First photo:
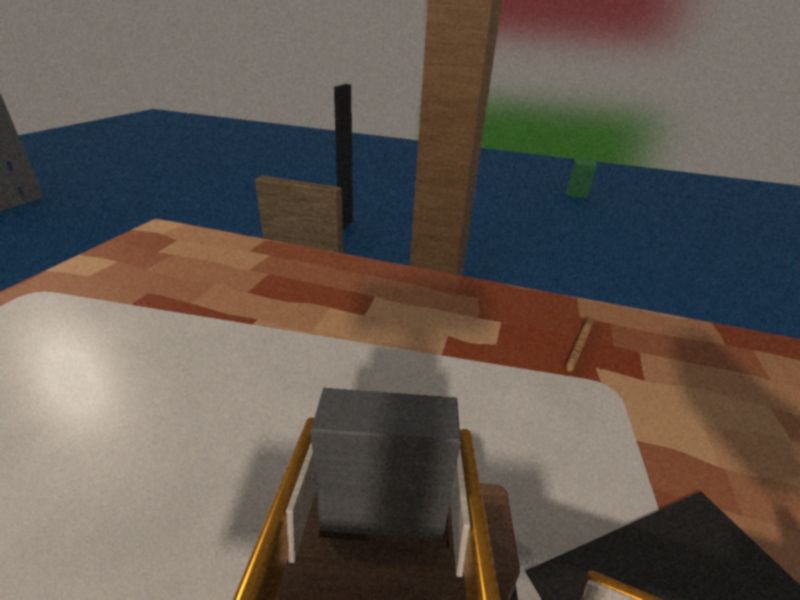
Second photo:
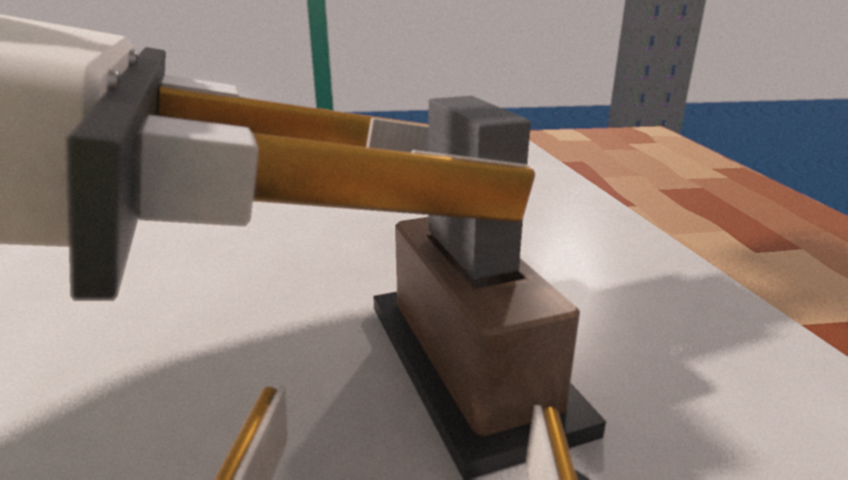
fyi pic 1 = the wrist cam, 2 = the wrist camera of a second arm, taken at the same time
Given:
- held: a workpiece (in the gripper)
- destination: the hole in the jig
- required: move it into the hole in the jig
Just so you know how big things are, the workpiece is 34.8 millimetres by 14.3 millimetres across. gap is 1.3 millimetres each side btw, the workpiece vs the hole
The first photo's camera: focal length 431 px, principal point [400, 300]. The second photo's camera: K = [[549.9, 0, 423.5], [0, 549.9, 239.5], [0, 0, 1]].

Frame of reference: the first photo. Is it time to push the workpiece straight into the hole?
Yes. It's lined up and straight, so guide it straight in.
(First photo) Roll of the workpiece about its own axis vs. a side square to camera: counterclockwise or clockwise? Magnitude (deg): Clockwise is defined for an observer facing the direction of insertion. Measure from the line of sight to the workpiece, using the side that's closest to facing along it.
Clockwise, 3°
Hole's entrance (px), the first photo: [385, 514]
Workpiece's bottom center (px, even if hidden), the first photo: [383, 512]
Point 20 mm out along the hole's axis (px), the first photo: [387, 472]
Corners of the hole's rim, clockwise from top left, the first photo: [329, 484], [446, 493], [449, 547], [318, 537]
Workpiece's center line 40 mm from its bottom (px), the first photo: [387, 420]
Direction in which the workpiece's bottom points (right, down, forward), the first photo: [-0.05, 0.84, 0.54]
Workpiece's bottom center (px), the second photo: [470, 250]
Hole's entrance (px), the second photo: [472, 255]
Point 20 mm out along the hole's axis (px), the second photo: [475, 193]
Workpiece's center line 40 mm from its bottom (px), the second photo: [475, 119]
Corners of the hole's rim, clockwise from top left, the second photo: [425, 235], [472, 228], [527, 278], [473, 289]
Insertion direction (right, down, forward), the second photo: [0.00, 0.90, 0.43]
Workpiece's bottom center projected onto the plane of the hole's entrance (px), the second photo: [470, 254]
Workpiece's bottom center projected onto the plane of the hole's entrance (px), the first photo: [383, 515]
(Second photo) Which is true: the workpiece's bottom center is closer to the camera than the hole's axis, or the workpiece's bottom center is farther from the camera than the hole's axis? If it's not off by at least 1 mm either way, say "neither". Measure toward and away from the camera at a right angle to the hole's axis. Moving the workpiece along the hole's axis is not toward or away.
neither
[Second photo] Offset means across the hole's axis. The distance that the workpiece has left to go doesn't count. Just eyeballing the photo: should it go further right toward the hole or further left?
It should go further right.
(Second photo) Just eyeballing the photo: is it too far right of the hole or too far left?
It's too far left.
